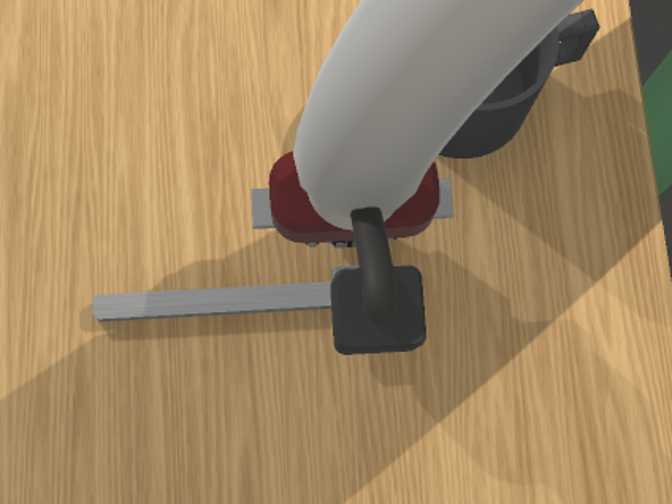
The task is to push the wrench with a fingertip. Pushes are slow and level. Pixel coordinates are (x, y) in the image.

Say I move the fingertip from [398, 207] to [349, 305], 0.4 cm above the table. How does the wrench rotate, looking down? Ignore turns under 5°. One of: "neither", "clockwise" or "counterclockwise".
clockwise
